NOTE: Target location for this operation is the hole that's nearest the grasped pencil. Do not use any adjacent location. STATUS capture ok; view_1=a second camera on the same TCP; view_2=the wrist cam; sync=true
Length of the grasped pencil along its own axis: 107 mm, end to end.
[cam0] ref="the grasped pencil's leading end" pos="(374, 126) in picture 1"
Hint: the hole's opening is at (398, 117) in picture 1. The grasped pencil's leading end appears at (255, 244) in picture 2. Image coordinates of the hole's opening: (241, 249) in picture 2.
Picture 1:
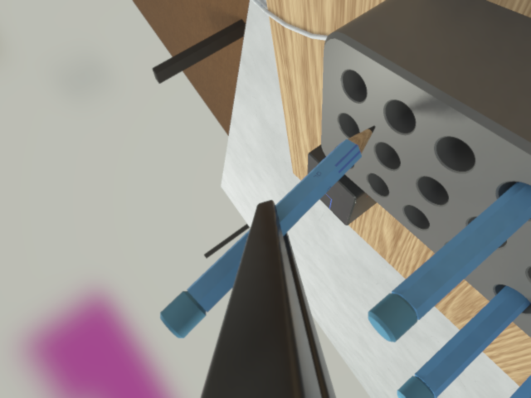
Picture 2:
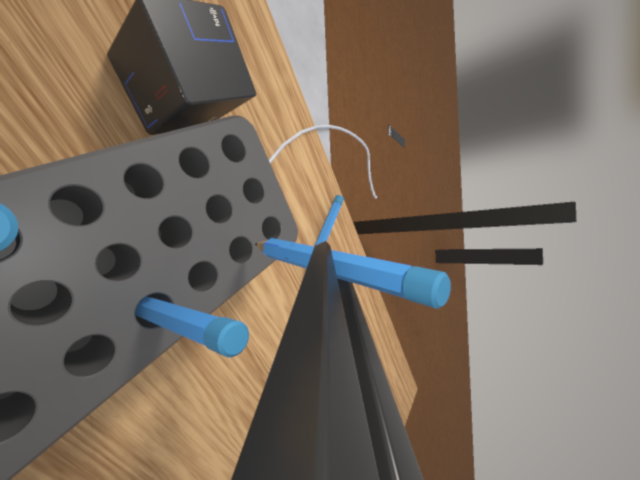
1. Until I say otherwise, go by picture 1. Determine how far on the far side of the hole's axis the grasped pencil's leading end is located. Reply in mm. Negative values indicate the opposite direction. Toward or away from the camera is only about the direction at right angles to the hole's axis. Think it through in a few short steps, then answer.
Picture 1: leading end at (374, 126), hole at (398, 117)
Picture 2: leading end at (255, 244), hole at (241, 249)
Let g be the gap along the axis, d the offset away from picture 1's camera, and s the offset downward in picture 1
s ≈ -2.9 mm
In picture 1 it looks 9.2 mm out along the axis: 0.79 g + 0.62 d + 0.01 s = 9.2
In picture 2 it looks -3.1 mm across the axis (down is positive): -1.0 d + 0.06 s = -3.1
Solving: g = 9.4 mm, d = 2.9 mm
Final answer: +2.9
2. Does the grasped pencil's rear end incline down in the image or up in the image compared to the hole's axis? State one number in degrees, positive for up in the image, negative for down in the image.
-7
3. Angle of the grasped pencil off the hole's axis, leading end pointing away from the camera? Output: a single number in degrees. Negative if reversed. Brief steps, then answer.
If it were straight, the grasped pencil would be seen about 56° from end-on
It's seen about 48° from end-on
Its rear end leans 56 - 48 = 8° toward the camera, so its leading end points away from the camera
Final answer: +8
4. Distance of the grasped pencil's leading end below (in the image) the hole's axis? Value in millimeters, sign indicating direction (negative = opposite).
-2.9
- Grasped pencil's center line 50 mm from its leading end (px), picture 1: (294, 204)
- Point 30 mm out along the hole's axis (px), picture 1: (344, 157)
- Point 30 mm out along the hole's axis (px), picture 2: (275, 249)
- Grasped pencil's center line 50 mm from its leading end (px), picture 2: (312, 258)
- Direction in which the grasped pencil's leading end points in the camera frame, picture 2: [-0.67, -0.11, 0.73]
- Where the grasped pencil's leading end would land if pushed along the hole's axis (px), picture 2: (245, 244)
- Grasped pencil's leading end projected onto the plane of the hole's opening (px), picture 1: (390, 114)
